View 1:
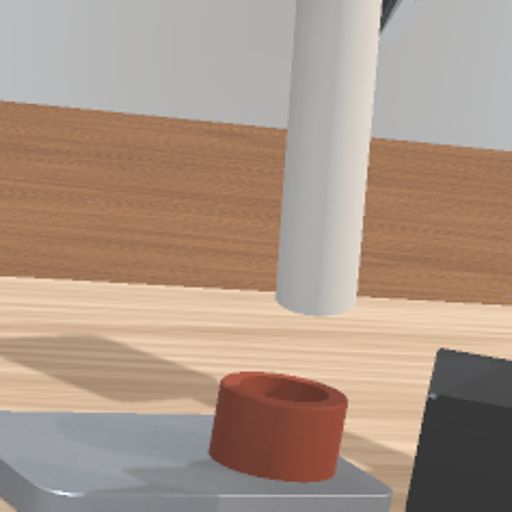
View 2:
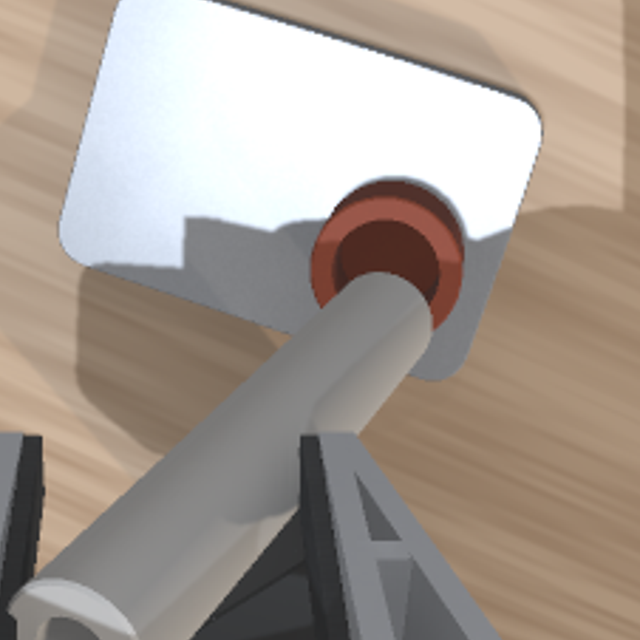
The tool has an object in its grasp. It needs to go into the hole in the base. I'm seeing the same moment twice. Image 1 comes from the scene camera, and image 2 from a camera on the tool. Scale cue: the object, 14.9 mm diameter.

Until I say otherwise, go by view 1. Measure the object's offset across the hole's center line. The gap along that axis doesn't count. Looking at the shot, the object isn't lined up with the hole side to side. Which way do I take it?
Left
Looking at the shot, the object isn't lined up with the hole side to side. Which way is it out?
Right
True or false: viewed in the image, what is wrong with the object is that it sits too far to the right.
True
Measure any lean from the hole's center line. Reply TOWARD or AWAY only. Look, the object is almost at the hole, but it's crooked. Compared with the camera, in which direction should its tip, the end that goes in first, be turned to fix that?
TOWARD
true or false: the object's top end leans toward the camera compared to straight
true
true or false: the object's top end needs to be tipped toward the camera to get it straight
false
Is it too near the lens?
Yes
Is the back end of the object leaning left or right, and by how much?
Left, 5.1°
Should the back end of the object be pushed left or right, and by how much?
Right, 5.1°
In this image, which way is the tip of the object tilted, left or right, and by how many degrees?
Right, 5.1 degrees
